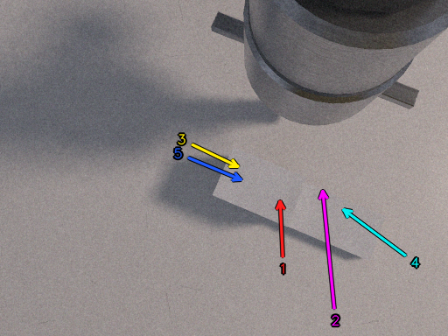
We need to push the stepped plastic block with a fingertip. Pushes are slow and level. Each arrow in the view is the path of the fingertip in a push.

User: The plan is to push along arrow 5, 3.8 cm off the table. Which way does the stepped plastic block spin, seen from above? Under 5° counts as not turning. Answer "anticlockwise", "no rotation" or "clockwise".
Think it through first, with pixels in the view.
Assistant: The push goes from (188, 158) to (240, 179).
In the view, it goes mostly right.
The center of mass is at (280, 197).
The push's line passes through the center of mass.
Pushing right, through the center of mass, slides it with almost no turn.
Answer: no rotation
